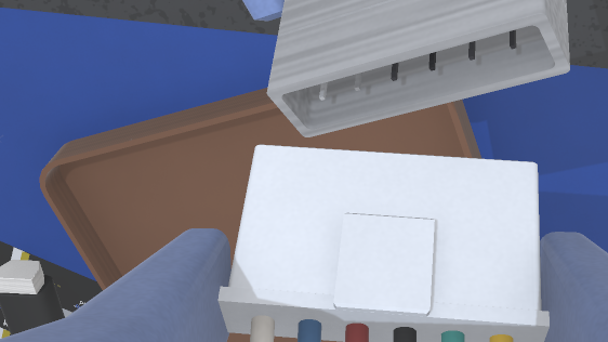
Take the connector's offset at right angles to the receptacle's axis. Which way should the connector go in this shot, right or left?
It should go right.

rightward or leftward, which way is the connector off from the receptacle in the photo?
leftward

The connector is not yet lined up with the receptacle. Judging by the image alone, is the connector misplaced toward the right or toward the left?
Toward the left

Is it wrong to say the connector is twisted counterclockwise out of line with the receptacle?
Yes

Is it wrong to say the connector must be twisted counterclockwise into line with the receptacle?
No

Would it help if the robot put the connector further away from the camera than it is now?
No

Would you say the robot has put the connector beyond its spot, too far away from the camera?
Yes

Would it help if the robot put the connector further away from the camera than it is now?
No
